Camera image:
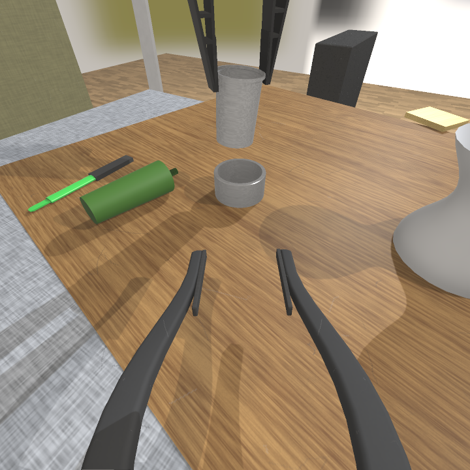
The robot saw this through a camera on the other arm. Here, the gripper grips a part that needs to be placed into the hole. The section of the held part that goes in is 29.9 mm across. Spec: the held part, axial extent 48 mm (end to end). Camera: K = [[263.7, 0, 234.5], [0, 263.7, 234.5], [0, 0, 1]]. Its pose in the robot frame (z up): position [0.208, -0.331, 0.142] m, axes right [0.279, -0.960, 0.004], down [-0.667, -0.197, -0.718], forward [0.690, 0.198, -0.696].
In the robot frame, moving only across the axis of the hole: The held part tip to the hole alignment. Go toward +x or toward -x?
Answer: -x
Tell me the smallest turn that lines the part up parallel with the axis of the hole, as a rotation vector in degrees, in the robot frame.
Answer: [-4, 0, 0]
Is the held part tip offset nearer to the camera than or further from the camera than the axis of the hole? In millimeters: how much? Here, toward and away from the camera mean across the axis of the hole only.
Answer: Further, 10.0 mm
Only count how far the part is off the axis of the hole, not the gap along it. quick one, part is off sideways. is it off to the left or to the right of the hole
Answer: to the left
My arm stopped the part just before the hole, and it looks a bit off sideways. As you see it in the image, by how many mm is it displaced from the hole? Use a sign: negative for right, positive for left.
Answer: +4.6 mm
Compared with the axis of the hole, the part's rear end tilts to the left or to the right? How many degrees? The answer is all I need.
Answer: Right, 3.9 deg
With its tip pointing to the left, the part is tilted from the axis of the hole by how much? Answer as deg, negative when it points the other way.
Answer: +3.9
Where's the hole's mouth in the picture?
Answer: (239, 170)
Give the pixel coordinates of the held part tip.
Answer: (234, 139)
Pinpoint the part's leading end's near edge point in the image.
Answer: (234, 148)
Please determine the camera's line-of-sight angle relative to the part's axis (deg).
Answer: 65.2 deg
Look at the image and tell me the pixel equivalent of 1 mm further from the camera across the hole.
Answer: 0.6
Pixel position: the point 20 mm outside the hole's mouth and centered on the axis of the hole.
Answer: (240, 148)
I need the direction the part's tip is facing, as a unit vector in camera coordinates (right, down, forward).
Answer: [-0.07, 0.71, 0.70]
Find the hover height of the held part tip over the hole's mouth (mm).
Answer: 22.7 mm
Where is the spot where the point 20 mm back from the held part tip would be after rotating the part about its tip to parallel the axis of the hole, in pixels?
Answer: (234, 114)
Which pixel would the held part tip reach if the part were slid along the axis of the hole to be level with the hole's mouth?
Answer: (234, 164)
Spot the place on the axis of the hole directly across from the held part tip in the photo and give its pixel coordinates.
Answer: (240, 145)
